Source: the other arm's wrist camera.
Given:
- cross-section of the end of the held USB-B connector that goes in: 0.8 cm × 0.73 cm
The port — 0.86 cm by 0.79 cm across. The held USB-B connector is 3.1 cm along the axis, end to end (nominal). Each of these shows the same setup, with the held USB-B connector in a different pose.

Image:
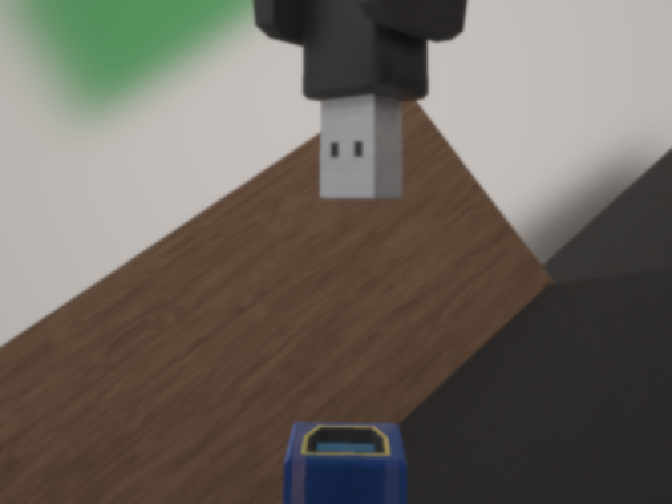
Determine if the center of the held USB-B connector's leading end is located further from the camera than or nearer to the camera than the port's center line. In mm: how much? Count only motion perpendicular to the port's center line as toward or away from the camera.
Nearer, 0.1 mm
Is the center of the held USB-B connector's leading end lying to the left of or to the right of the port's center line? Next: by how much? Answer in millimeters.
Right, 1.9 mm
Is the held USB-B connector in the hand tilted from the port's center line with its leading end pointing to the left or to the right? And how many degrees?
Right, 1°
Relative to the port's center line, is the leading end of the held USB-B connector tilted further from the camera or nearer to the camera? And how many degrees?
0°
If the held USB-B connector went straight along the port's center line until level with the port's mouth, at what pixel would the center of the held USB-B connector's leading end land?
(362, 440)
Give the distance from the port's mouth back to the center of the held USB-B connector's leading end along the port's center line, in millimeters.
26.8 mm

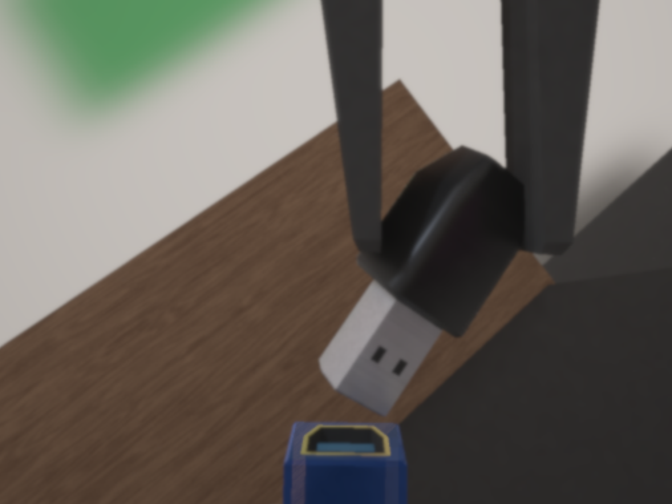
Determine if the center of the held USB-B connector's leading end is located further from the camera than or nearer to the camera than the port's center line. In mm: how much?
Further, 1.8 mm
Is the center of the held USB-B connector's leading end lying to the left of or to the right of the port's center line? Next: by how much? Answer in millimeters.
0.0 mm
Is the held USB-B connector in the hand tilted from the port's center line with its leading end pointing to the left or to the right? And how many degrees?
Left, 35°
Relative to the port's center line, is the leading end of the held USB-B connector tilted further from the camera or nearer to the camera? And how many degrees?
Nearer, 1°
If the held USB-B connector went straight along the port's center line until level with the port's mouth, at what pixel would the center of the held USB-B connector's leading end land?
(346, 434)
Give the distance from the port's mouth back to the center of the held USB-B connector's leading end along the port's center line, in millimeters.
5.1 mm

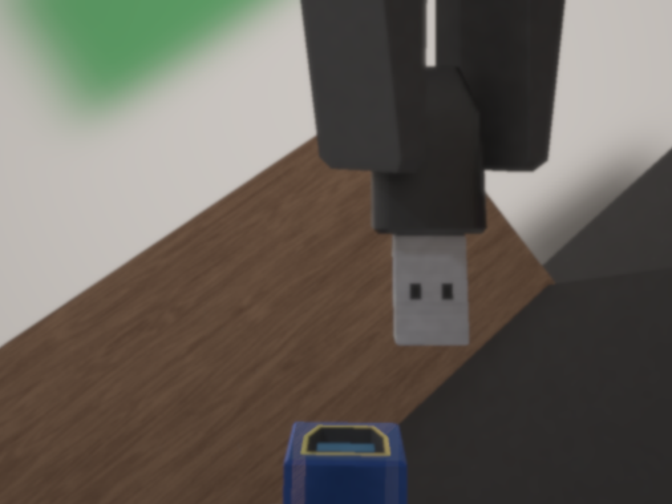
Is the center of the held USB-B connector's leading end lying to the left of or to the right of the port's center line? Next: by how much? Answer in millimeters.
Right, 9.4 mm
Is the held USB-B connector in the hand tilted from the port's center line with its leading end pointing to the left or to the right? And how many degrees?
Right, 1°
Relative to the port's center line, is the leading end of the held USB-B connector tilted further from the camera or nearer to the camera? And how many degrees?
Nearer, 1°
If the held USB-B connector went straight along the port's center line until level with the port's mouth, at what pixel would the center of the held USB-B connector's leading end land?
(429, 441)
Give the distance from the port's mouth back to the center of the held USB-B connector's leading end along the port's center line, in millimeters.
11.0 mm

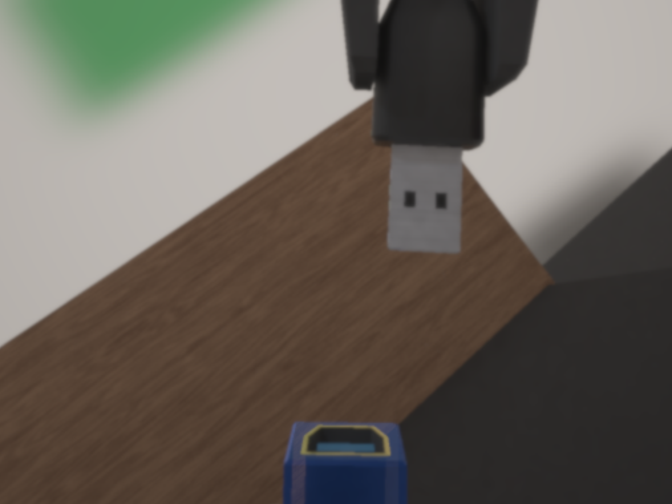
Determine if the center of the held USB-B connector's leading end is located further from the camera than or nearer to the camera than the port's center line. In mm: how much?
Nearer, 0.1 mm
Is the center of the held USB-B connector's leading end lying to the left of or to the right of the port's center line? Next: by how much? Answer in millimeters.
Right, 8.5 mm
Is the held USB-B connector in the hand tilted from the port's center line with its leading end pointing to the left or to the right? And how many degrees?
Left, 2°
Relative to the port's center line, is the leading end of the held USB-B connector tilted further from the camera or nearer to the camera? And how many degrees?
0°
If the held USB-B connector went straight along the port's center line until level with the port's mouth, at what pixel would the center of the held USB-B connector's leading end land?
(421, 442)
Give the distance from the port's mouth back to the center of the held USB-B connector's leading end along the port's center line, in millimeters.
21.1 mm

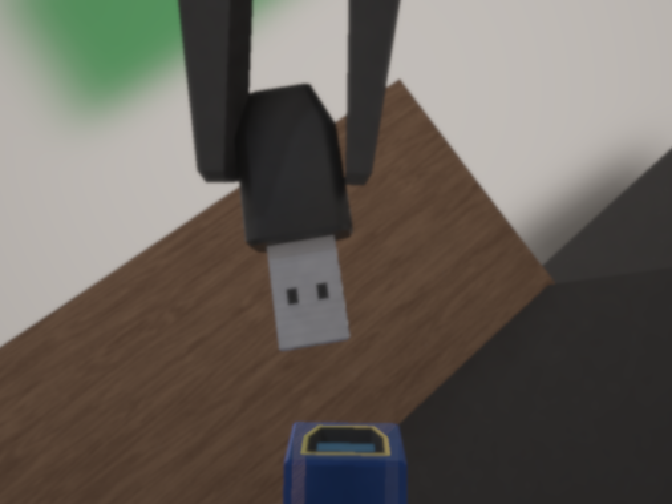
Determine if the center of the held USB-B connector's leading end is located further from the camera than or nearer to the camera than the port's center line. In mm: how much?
Further, 2.2 mm
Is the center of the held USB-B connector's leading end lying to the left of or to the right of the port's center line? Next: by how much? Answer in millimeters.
Left, 3.6 mm
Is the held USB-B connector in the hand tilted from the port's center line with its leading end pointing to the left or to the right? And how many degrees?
Right, 10°
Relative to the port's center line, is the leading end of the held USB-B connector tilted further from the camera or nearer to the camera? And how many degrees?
Nearer, 10°
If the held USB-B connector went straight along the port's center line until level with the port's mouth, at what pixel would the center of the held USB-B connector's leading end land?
(314, 432)
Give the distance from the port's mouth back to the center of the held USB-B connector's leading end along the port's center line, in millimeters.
9.8 mm

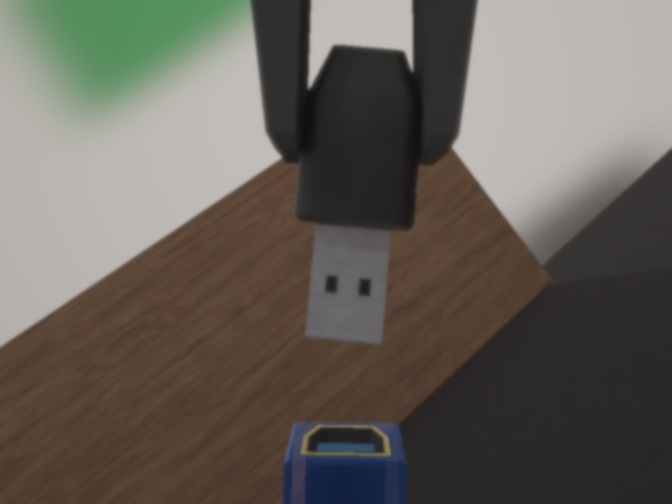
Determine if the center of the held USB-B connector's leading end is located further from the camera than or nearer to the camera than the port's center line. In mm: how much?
Nearer, 3.8 mm
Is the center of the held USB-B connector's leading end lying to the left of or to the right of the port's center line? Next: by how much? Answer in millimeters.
Left, 0.4 mm
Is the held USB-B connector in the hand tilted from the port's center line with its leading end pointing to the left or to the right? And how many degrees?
Left, 4°
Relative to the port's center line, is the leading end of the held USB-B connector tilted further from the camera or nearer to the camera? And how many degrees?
Further, 2°
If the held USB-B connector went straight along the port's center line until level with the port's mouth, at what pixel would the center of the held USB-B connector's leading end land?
(341, 452)
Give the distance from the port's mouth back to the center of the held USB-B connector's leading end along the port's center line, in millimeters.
12.3 mm
